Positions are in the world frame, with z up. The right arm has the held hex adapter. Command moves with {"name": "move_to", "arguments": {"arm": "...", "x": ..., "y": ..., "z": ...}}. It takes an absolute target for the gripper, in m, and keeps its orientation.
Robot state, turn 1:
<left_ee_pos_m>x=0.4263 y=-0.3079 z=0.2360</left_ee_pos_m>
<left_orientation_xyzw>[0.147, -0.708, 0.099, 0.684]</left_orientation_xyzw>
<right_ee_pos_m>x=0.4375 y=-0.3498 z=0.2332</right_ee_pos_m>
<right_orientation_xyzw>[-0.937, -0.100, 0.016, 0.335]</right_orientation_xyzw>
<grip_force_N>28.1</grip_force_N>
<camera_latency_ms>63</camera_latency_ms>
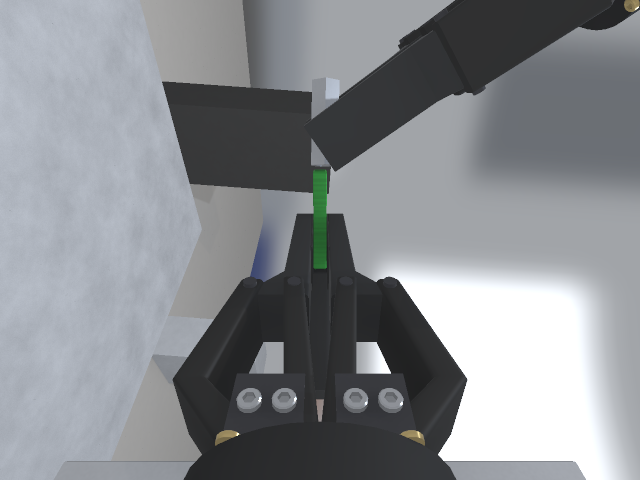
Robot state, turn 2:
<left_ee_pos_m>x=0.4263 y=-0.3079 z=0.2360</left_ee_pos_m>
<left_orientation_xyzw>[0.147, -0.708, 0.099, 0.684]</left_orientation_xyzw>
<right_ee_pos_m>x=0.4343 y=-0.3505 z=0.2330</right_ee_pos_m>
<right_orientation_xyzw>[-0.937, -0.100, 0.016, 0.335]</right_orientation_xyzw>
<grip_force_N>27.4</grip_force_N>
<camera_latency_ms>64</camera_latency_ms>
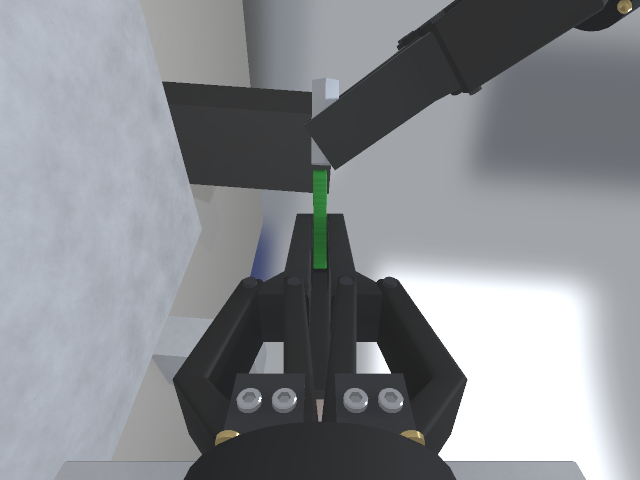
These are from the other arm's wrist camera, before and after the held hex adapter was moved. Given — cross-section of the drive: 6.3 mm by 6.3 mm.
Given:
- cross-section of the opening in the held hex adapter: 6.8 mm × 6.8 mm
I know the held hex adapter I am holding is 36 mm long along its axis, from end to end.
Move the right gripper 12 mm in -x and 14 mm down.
{"name": "move_to", "arguments": {"arm": "right", "x": 0.4223, "y": -0.3505, "z": 0.2190}}
